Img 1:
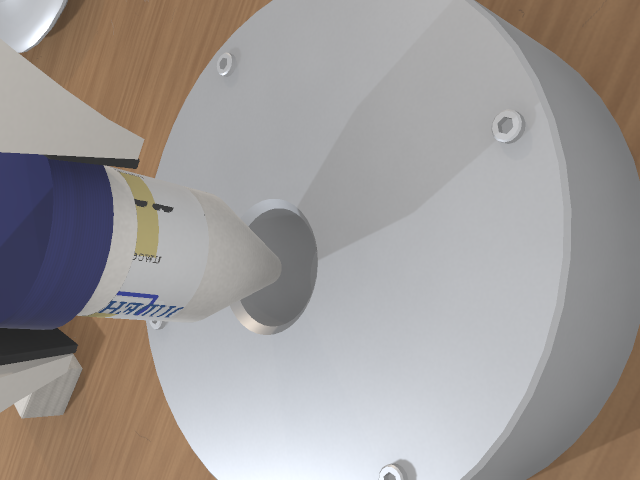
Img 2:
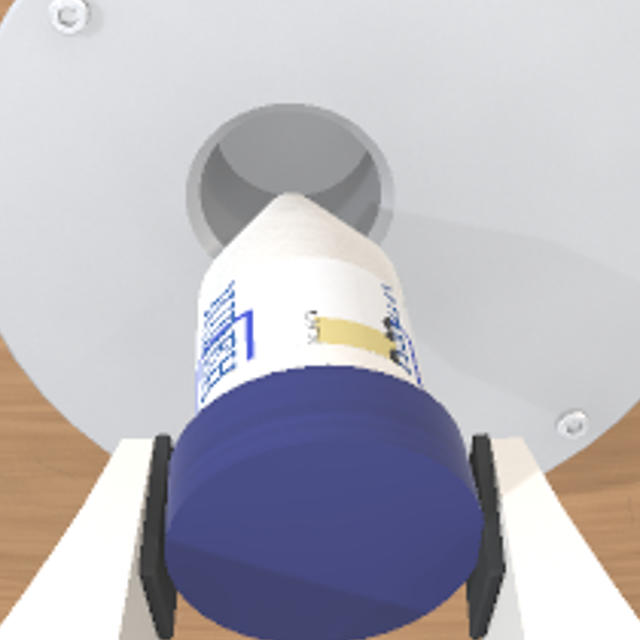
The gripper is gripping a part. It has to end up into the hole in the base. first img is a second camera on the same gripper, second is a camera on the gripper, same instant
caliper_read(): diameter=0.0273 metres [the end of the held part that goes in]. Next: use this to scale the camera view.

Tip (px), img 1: (270, 269)
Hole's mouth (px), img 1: (267, 266)
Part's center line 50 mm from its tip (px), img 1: (86, 239)
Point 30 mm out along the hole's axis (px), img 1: (161, 255)
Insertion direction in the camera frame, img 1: [0.67, 0.10, 0.73]
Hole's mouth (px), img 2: (290, 201)
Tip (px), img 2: (290, 212)
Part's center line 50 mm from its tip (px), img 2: (314, 439)
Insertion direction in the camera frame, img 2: [0.02, -0.49, 0.87]
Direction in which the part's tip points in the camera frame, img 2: [-0.05, -0.54, 0.84]
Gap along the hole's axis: 0.0005 m
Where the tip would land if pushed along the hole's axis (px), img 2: (290, 210)
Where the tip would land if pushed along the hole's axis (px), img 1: (271, 269)

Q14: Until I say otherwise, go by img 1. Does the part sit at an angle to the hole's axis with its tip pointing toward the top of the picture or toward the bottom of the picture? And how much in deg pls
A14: Down, 2°

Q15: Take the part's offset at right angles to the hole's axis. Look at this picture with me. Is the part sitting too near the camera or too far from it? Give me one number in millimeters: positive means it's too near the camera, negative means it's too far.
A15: +1.5 mm

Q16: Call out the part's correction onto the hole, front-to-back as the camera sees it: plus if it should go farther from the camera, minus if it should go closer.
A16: +1.5 mm

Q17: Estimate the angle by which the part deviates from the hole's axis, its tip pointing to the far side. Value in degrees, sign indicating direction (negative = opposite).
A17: +5

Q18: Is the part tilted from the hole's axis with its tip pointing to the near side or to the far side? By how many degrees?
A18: Far side, 5°
